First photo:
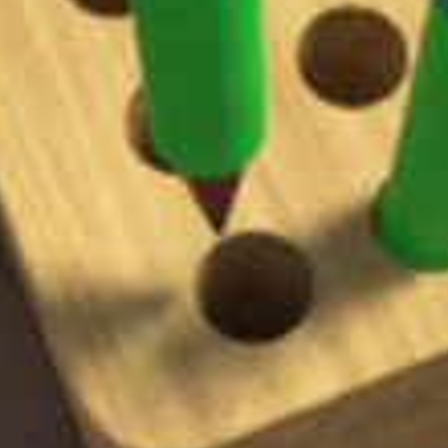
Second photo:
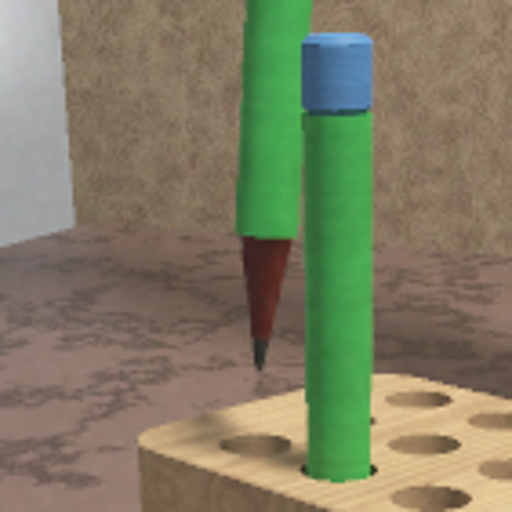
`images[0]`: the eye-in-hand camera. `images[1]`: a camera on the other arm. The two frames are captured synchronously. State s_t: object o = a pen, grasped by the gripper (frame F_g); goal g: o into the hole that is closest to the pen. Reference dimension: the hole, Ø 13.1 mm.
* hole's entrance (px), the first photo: (254, 286)
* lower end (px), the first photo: (218, 231)
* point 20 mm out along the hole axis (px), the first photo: (257, 225)
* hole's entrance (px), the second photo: (255, 444)
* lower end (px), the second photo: (259, 372)
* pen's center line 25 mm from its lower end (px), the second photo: (266, 223)
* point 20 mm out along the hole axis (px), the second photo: (252, 330)
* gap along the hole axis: 12 mm
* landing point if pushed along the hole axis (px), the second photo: (260, 437)
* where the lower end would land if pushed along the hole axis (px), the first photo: (219, 267)
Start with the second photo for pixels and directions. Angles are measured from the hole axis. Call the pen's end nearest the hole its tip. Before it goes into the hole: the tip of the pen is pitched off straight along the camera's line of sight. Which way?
Toward the lens
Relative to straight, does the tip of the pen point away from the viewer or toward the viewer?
toward
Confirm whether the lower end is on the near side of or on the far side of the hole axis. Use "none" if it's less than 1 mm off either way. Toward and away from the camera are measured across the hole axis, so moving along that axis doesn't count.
far side
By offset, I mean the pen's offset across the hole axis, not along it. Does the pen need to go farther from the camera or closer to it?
Closer to the camera, by 4 mm.
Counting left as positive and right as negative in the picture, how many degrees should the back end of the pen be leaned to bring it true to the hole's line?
4.6°
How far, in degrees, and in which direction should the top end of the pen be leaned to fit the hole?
4.6° to the left
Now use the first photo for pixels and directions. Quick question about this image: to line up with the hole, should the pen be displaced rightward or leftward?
It should be displaced rightward.
